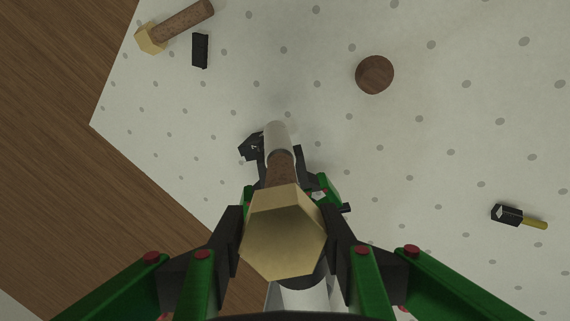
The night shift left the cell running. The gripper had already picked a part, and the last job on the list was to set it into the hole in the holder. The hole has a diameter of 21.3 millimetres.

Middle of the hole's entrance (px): (280, 161)
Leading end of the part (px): (280, 165)
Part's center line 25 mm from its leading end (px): (281, 176)
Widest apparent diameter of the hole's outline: 28 px
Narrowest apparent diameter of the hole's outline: 25 px
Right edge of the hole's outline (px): (294, 159)
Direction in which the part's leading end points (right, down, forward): [-0.02, -0.27, 0.96]
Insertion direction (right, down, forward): [-0.08, -0.44, 0.90]
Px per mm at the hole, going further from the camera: 1.2
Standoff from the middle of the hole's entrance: 0.0119 m
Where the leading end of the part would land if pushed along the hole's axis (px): (279, 158)
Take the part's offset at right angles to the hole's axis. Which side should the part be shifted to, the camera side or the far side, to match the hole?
The far side, 2.6 mm.
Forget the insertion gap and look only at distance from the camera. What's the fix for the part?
Move it away from the camera.
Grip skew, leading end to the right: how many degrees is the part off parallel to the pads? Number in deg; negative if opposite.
0
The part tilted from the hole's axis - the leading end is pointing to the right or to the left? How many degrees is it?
2° right
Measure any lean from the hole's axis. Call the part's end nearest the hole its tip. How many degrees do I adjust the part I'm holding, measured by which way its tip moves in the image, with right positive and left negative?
-2°
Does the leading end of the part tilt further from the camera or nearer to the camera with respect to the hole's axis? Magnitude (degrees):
11° further
